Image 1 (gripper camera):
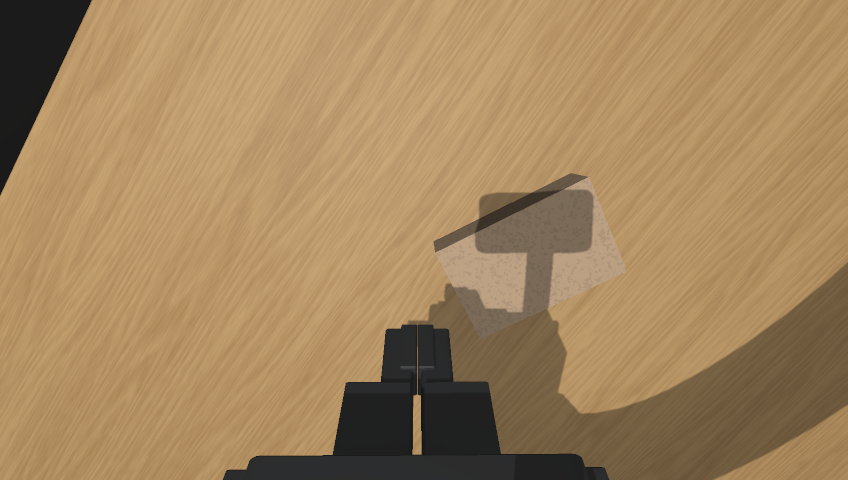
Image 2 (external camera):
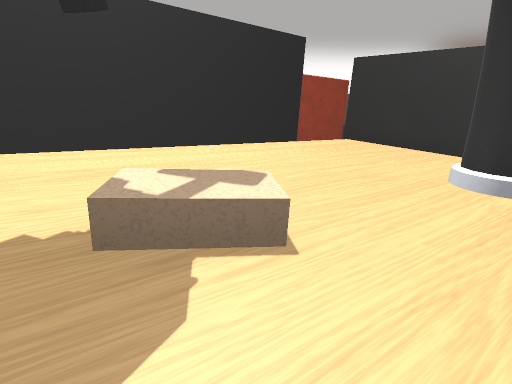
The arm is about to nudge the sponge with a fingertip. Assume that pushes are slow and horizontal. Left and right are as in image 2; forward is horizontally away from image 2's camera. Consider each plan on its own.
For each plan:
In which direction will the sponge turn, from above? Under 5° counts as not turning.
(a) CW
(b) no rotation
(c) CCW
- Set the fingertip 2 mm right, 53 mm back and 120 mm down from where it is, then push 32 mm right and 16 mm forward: b
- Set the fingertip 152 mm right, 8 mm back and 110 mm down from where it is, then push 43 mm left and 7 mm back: b
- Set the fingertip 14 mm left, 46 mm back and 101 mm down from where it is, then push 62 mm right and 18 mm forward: b
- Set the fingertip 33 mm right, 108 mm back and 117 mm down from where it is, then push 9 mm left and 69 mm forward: a
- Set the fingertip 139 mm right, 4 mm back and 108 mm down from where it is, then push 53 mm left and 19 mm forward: c
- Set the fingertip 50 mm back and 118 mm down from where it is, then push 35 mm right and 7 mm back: c
